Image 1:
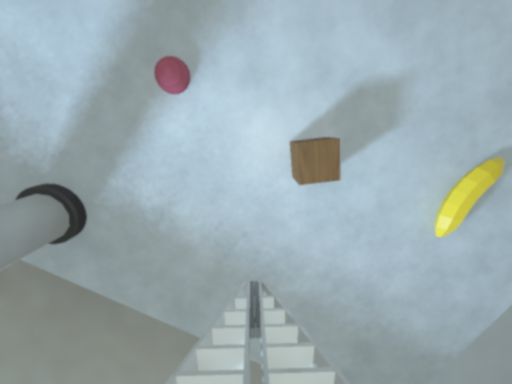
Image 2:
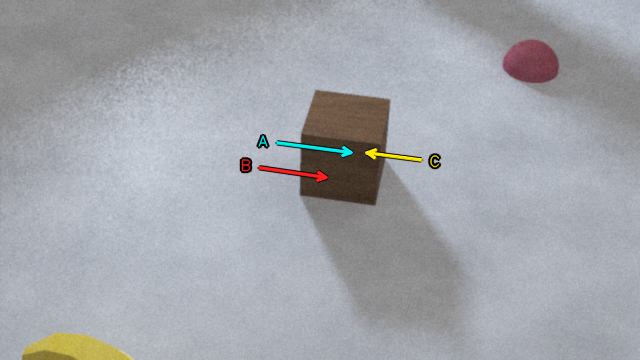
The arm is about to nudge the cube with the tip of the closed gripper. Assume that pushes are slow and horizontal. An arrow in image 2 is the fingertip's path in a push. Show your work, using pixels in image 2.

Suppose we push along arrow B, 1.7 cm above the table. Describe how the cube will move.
Center of mass: (345, 147)
Path: (259, 167) to (325, 177)
Looking along the push, its line passes 2.4 cm right of the center of mass.
Pushing on the right turns it counterclockwise.
Answer: It slides, and turns counterclockwise by about 20° (seen from above).
